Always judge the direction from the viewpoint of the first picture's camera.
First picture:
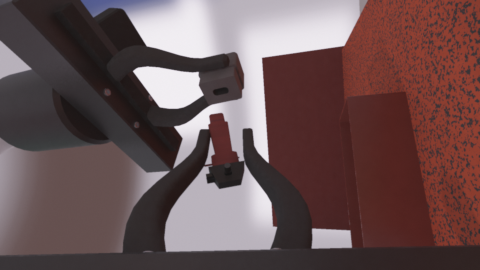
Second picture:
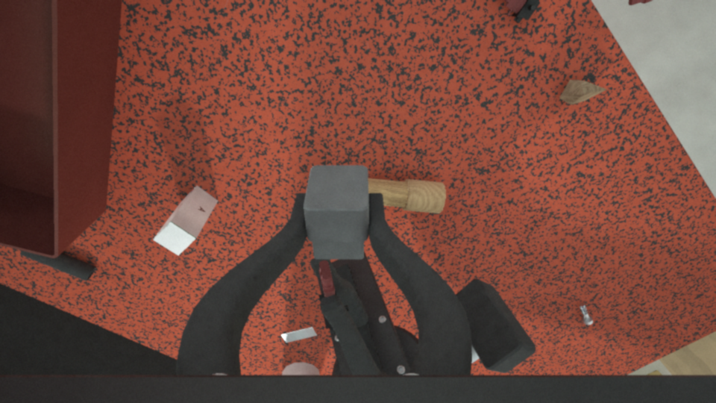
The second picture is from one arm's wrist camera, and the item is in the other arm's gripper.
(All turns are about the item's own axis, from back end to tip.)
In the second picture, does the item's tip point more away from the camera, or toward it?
Toward

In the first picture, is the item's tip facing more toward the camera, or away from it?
Away
